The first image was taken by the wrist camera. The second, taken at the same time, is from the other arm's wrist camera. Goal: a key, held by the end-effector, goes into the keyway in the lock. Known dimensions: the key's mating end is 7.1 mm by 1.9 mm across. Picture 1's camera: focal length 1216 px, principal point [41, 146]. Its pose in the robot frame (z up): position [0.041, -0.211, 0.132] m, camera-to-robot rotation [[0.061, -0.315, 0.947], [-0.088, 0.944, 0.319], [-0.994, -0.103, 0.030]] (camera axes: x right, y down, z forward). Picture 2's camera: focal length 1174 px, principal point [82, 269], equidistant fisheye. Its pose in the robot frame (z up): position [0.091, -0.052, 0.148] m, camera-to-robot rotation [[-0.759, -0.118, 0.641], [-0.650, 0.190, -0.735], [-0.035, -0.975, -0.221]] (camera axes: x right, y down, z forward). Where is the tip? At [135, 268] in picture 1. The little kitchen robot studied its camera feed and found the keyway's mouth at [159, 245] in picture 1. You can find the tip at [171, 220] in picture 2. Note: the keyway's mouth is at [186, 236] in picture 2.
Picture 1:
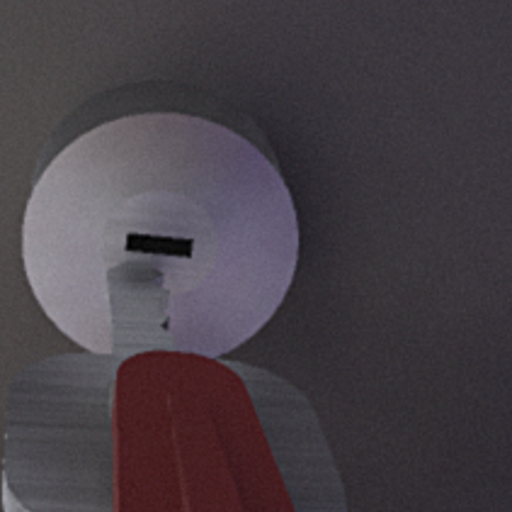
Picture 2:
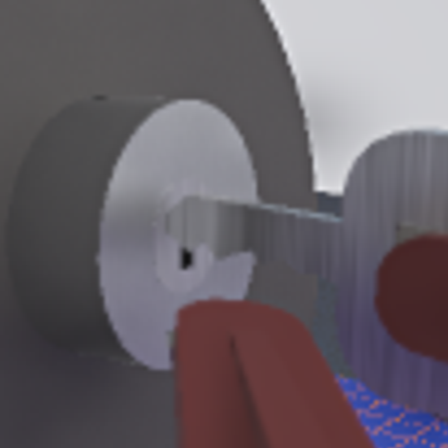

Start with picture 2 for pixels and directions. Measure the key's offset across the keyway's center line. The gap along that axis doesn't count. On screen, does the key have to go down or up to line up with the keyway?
Down
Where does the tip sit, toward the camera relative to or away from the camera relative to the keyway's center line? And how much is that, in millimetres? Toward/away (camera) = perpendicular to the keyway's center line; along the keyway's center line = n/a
Toward, 3.6 mm
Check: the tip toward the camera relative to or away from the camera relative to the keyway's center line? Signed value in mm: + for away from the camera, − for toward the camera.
-3.6
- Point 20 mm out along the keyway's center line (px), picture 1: [165, 326]
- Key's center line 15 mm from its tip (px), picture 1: [146, 333]
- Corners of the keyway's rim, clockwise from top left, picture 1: [127, 232], [193, 239], [191, 258], [124, 251]
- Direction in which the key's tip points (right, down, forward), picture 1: [0.00, -0.34, 0.94]
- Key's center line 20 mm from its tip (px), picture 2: [326, 251]
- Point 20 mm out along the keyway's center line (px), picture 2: [341, 255]
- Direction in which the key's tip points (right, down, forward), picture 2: [-0.75, -0.18, 0.64]
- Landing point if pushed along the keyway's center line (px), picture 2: [169, 220]
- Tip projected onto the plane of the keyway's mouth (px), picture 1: [135, 268]
